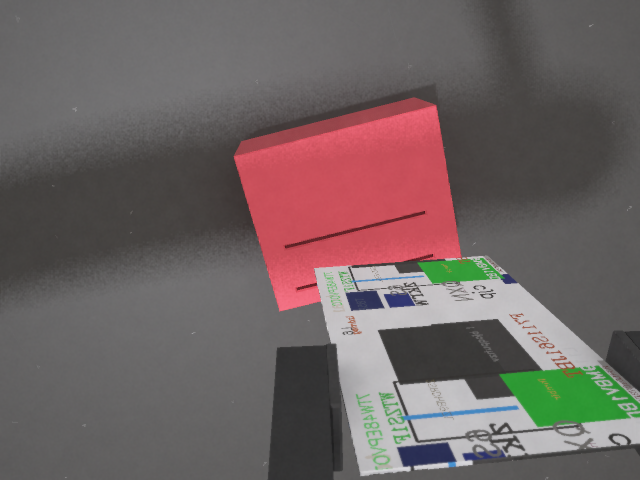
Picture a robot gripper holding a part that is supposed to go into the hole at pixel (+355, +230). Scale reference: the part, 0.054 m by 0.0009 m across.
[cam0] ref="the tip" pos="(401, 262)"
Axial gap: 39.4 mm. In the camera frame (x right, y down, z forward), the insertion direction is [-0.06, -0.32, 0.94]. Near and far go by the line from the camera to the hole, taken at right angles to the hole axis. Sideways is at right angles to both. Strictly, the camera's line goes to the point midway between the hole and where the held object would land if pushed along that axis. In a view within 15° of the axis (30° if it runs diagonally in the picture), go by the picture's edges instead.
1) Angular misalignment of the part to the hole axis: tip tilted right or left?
left
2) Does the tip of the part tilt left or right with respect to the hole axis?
left
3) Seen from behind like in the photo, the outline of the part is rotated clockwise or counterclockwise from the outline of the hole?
clockwise
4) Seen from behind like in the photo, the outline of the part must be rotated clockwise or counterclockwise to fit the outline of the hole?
counterclockwise
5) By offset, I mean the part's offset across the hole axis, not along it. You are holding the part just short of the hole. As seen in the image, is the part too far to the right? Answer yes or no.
Yes
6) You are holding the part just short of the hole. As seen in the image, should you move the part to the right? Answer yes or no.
No
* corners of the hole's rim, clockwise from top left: (287, 245), (422, 212), (423, 215), (288, 248)
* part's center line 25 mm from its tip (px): (423, 296)
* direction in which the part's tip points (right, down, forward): [-0.09, -0.32, 0.94]
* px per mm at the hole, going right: 2.7
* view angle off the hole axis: 19 deg
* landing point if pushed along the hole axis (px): (380, 224)
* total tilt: 2 deg
